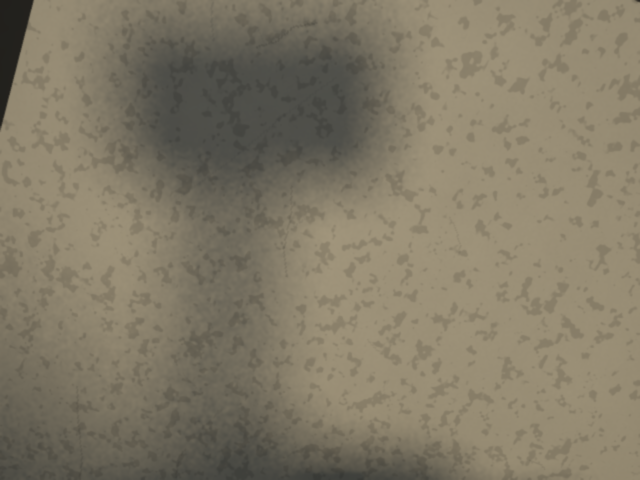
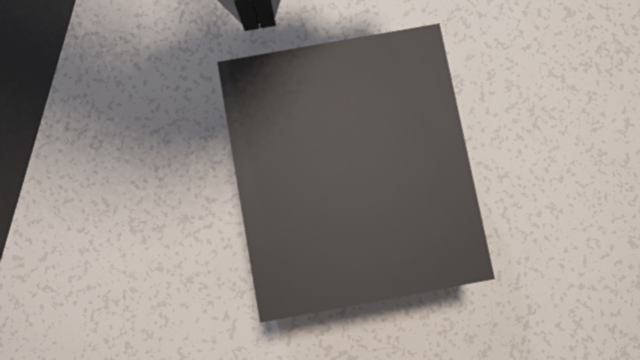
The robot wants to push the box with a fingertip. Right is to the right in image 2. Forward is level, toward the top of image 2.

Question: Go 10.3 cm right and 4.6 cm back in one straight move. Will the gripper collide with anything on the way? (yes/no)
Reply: yes
